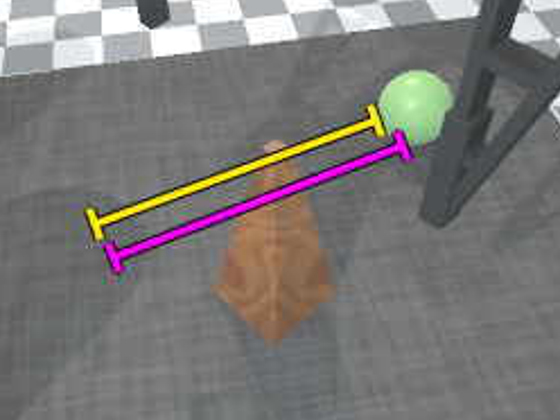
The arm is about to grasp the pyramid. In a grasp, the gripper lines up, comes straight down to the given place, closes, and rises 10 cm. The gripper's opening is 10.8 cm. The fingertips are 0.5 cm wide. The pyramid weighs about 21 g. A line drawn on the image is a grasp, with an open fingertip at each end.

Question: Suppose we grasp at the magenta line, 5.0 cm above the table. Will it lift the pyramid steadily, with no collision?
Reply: Yes.
